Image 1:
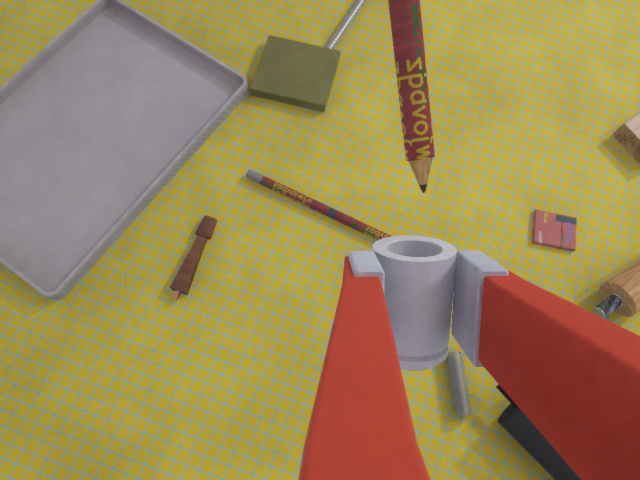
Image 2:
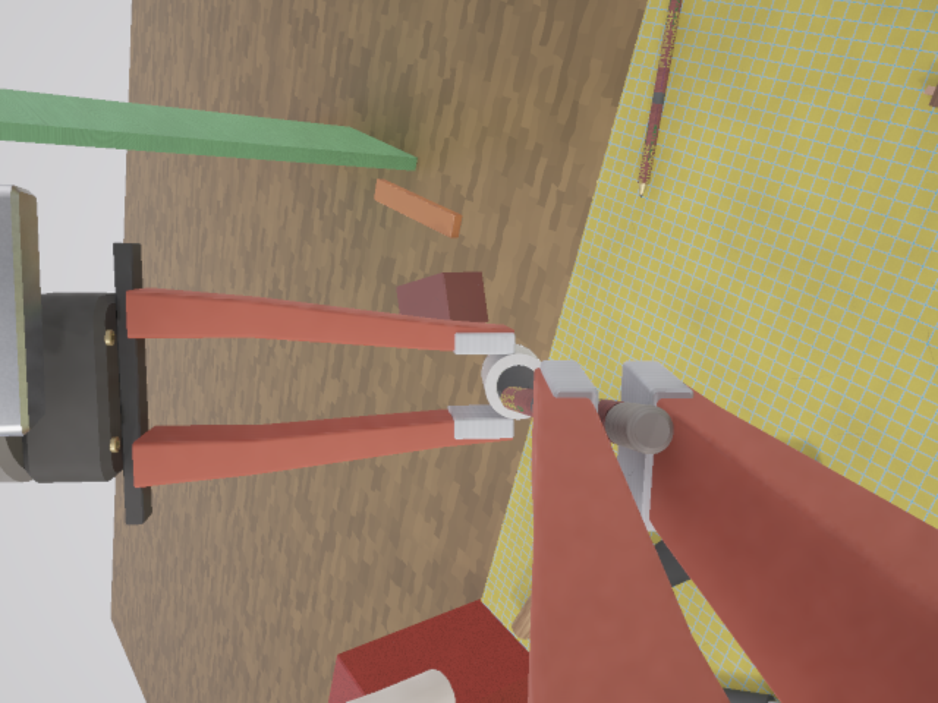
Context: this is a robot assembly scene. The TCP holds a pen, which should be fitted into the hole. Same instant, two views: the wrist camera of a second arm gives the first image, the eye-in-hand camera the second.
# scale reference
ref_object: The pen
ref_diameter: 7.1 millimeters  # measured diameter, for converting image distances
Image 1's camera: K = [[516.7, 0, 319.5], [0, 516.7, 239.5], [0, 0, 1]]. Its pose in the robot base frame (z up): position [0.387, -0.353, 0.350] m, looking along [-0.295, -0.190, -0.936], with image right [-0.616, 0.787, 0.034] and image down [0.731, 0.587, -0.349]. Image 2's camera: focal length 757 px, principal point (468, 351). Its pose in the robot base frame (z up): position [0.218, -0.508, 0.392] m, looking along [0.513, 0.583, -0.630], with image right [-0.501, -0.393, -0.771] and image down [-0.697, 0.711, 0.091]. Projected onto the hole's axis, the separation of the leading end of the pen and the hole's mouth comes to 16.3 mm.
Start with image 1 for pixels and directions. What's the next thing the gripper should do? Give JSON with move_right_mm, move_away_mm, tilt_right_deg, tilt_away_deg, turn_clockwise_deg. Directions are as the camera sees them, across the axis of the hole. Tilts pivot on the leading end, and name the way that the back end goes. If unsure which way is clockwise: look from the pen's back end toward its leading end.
{"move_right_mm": -1.6, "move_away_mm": 4.6, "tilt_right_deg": 9, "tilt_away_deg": -3, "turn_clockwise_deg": 0}
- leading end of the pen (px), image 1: (423, 192)
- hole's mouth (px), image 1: (414, 247)
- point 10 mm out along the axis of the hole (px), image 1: (416, 211)
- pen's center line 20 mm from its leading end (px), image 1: (415, 111)
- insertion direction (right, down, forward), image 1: [0.00, 0.95, 0.30]
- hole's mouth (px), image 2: (518, 386)
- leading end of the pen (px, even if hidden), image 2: (507, 397)
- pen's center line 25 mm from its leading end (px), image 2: (522, 400)
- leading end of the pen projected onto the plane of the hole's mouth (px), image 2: (504, 388)
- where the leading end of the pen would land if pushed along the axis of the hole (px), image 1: (420, 253)
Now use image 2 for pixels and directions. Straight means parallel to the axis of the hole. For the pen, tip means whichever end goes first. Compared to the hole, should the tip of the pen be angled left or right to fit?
Right.
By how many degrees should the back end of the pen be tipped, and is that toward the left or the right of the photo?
5°, toward the left.
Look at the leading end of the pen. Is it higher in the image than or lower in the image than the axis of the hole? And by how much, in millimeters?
0.6 mm lower
